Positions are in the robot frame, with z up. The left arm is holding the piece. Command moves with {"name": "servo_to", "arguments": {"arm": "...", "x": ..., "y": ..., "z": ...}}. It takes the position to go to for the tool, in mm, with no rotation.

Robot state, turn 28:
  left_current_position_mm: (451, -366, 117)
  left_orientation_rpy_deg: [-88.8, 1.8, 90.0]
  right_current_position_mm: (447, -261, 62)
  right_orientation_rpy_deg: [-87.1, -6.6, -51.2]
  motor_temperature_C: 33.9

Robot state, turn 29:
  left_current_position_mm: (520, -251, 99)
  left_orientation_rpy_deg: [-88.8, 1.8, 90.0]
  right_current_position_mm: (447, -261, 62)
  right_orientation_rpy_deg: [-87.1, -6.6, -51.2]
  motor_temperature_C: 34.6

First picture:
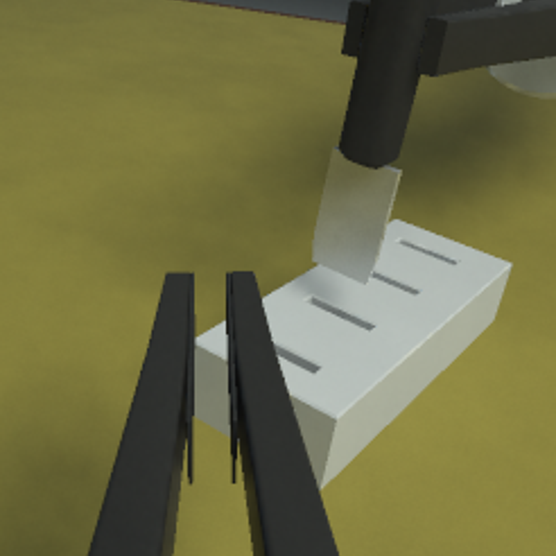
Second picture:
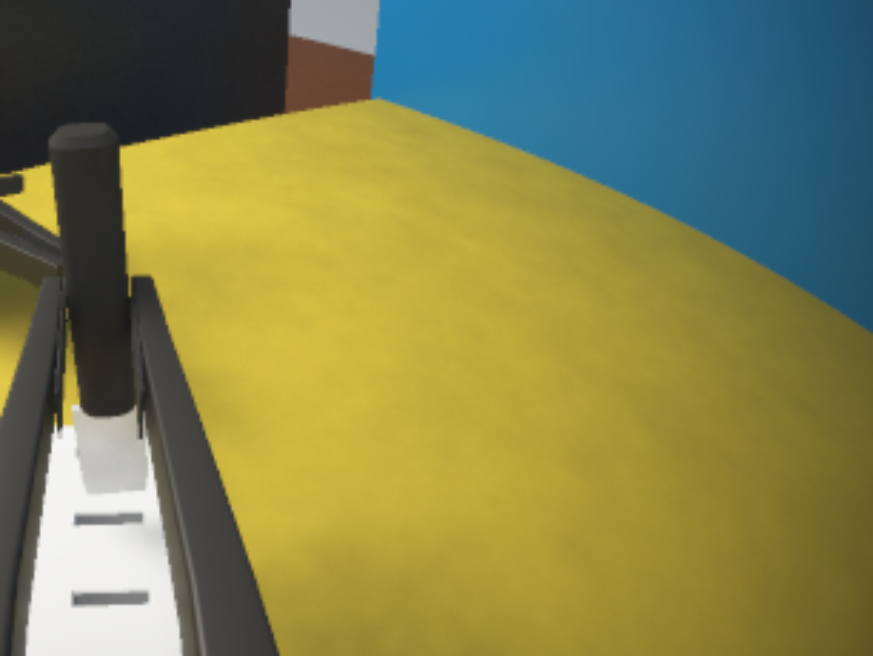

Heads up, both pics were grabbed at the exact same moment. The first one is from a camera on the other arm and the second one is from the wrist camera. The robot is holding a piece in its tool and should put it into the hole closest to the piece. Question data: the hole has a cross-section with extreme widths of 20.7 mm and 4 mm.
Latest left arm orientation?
[-88.8, 1.8, 90.0]
